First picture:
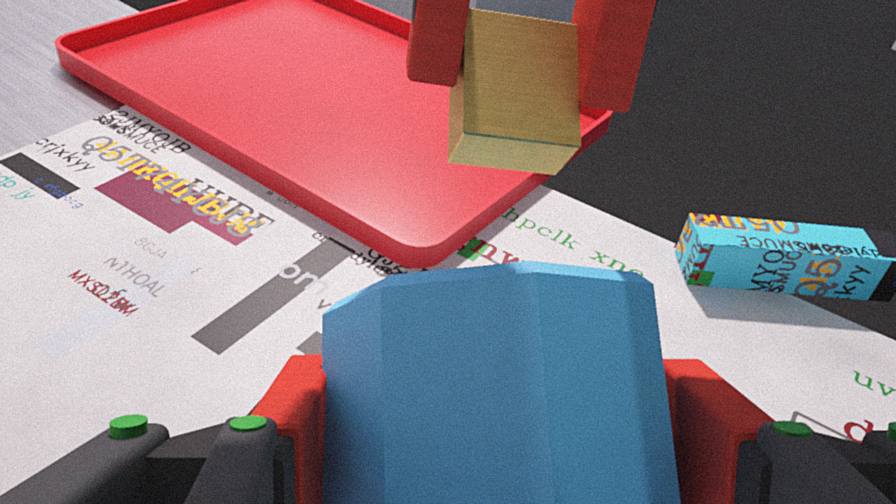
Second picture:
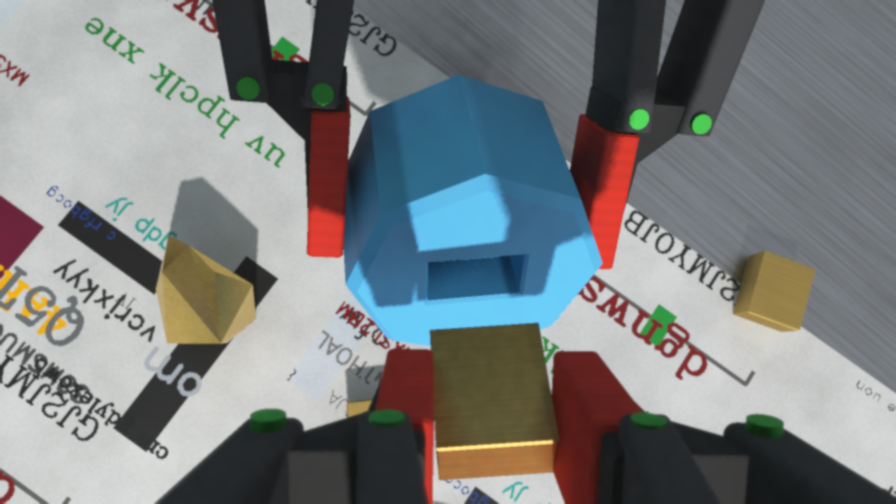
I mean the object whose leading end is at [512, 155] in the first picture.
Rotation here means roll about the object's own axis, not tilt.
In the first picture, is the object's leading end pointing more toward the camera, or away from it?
Toward

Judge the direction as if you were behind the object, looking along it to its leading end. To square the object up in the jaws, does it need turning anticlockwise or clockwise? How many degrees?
4° clockwise
